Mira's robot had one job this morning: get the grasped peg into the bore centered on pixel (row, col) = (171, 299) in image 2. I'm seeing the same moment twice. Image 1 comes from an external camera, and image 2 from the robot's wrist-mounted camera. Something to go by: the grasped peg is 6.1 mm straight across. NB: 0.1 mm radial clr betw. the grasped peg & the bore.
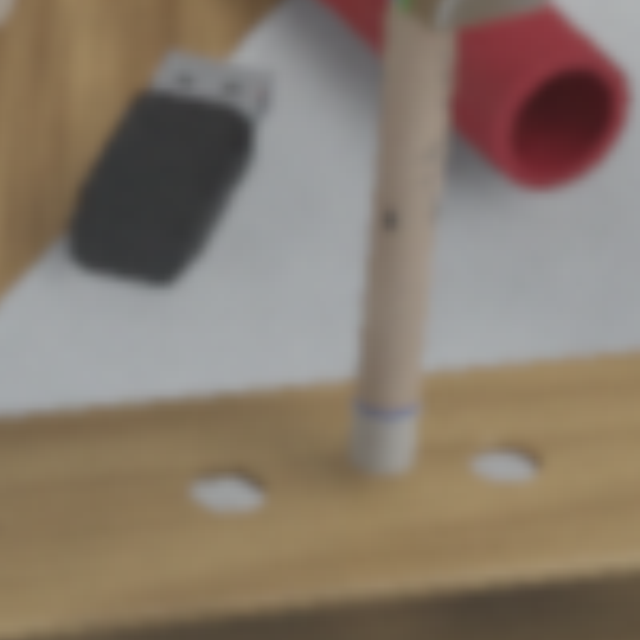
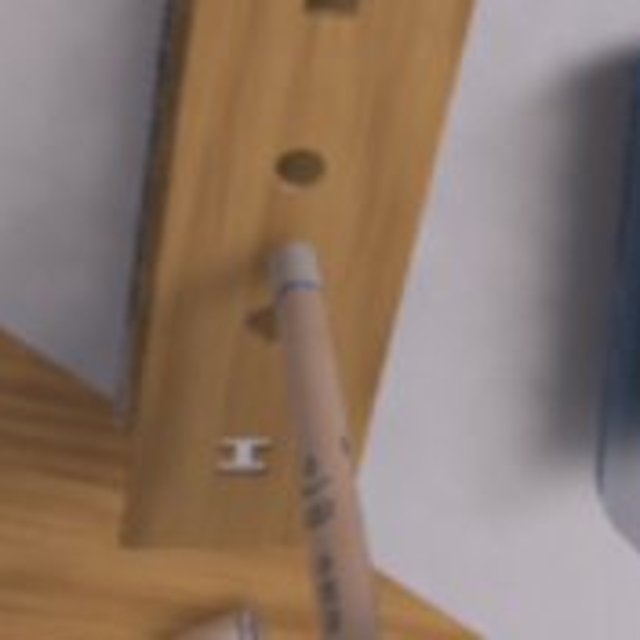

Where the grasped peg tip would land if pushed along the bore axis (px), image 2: (290, 245)
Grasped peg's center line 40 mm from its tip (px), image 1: (416, 85)
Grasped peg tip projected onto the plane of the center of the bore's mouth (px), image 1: (378, 476)

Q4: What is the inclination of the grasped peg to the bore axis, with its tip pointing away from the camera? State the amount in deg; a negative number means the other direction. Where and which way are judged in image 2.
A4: 0.0
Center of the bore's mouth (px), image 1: (504, 459)
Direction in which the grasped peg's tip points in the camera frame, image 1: [-0.08, 0.84, 0.54]
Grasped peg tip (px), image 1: (380, 455)
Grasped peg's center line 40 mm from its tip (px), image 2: (343, 585)
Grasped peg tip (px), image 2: (292, 259)
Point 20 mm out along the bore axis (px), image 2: (322, 300)

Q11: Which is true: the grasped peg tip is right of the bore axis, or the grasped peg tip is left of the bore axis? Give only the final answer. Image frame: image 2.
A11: Left

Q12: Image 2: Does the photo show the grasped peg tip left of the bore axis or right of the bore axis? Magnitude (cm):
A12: Left, 0.3 cm
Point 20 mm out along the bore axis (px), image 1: (524, 279)
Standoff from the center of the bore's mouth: 0.2 cm

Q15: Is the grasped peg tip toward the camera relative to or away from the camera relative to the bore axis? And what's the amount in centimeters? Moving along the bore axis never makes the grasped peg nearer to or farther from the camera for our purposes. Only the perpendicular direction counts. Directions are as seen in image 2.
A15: Away, 1.2 cm

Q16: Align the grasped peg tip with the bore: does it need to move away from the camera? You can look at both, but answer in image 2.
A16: No
